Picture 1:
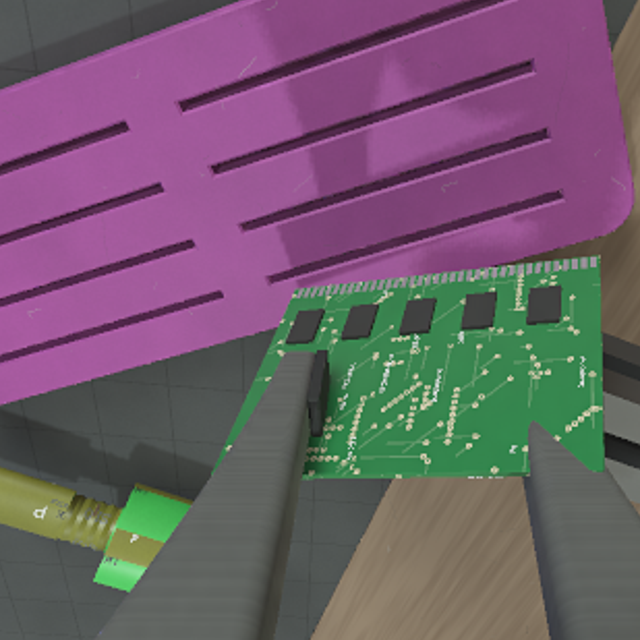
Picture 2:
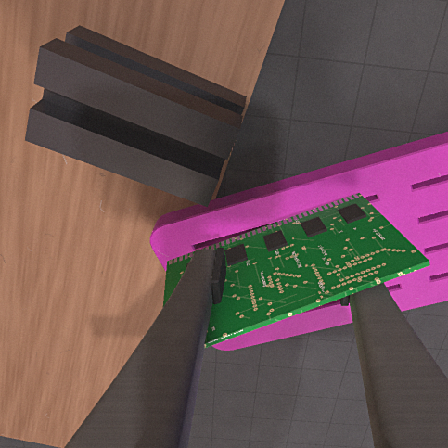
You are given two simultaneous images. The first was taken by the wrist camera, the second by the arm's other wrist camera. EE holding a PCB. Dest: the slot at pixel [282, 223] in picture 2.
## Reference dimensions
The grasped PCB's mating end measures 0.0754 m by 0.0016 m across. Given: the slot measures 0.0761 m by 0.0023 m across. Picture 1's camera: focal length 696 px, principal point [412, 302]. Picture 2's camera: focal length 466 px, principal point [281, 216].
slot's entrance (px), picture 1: [409, 240]
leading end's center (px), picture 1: [437, 275]
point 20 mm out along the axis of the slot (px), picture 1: [409, 281]
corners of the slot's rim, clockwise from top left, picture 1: [270, 276], [557, 192], [559, 200], [273, 284]
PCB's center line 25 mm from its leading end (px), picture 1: [419, 351]
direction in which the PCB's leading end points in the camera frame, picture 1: [0.18, -0.68, 0.71]
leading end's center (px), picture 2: [264, 228]
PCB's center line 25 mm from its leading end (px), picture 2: [276, 258]
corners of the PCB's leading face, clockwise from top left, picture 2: [171, 259], [355, 193], [356, 197], [172, 262]
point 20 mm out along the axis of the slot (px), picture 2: [282, 254]
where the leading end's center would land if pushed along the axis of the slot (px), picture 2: [265, 214]
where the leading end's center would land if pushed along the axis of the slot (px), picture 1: [436, 255]
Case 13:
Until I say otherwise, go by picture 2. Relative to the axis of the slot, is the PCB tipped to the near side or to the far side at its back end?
near side
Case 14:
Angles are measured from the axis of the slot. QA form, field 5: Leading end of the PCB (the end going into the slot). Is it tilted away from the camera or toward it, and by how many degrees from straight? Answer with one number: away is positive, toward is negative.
11°
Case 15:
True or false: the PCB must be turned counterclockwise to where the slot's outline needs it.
True
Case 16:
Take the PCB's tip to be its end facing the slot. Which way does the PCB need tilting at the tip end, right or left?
Right
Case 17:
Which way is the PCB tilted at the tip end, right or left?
Left
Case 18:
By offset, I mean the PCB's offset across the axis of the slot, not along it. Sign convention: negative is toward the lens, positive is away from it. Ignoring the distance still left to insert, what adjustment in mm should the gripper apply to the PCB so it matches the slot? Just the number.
4
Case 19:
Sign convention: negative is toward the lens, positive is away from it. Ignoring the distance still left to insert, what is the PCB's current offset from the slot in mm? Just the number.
-4
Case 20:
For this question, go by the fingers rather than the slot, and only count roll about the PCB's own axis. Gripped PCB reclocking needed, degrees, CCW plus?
-17°
